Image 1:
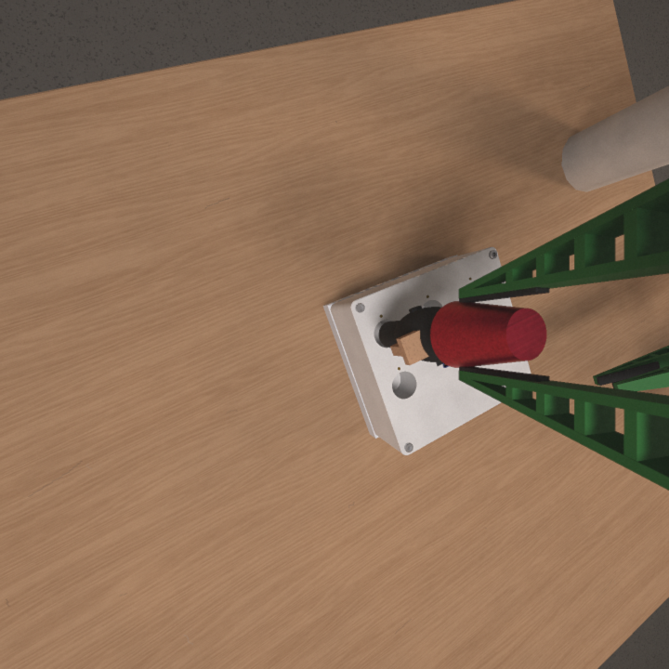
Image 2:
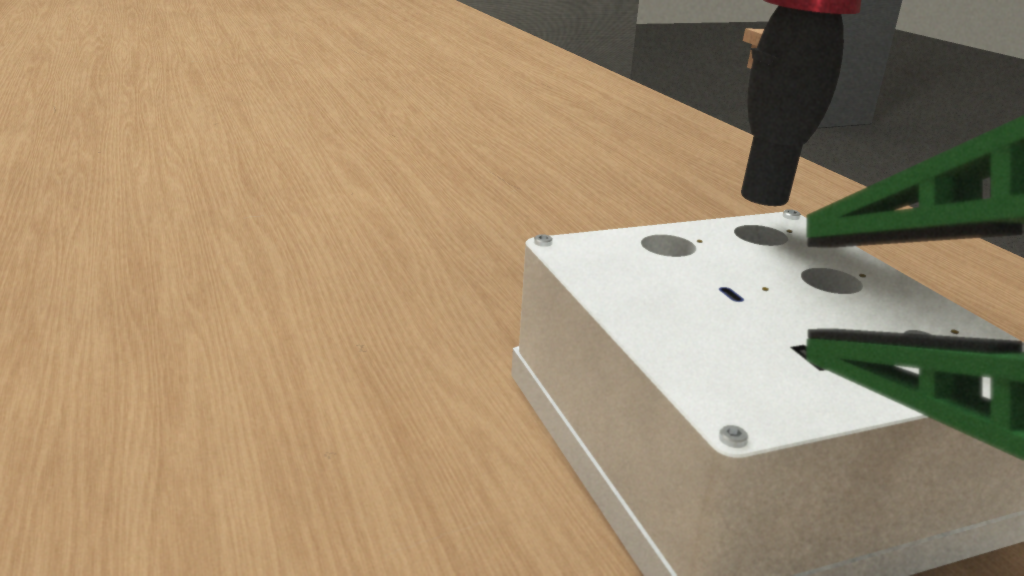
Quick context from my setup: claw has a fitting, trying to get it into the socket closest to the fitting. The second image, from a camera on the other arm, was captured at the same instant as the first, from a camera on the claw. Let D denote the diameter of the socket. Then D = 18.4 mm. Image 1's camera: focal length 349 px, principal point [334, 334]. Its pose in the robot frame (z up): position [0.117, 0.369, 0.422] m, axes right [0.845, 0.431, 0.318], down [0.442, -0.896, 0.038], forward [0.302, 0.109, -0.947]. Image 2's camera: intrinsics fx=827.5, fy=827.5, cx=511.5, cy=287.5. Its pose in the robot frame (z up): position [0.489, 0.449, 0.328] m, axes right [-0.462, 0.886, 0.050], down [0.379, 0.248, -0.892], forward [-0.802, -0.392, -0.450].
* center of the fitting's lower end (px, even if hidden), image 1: [390, 334]
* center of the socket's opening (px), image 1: [386, 333]
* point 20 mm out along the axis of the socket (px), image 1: [402, 334]
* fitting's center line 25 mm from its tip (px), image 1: [412, 334]
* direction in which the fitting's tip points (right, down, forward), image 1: [-0.32, 0.00, 0.95]
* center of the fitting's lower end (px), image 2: [764, 197]
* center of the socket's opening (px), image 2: [760, 234]
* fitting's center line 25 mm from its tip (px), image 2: [781, 127]
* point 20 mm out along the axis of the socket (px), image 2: [771, 180]
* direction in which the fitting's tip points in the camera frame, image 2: [-0.09, 0.89, 0.45]
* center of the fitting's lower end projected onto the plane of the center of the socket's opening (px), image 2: [757, 230]
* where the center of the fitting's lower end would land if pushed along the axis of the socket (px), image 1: [381, 333]

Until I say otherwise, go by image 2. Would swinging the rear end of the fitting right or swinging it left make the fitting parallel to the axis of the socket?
left

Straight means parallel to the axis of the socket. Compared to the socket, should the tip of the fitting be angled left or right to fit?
Right.

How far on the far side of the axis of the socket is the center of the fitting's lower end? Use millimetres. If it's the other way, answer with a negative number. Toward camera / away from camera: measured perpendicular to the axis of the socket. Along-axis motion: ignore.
+3.9

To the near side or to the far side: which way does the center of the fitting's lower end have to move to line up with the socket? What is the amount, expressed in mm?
3.9 mm to the near side

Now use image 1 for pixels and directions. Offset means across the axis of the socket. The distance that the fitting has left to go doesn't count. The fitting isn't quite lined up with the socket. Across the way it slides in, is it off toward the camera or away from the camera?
toward

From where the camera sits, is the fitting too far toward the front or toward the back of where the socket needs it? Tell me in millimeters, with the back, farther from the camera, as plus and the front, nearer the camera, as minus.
-4.1 mm
